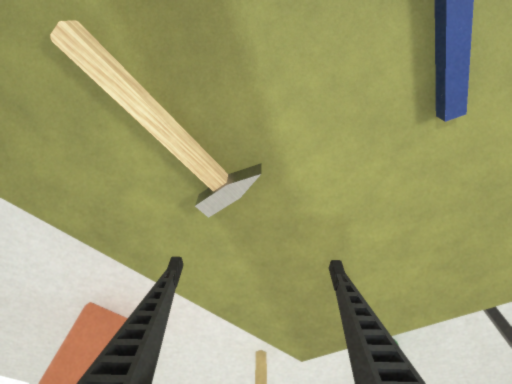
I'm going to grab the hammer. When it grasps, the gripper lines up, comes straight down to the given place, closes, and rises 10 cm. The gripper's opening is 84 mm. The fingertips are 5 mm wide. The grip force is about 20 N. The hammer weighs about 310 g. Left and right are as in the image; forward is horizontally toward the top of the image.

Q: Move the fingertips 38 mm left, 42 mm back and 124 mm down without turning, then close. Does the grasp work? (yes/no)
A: no
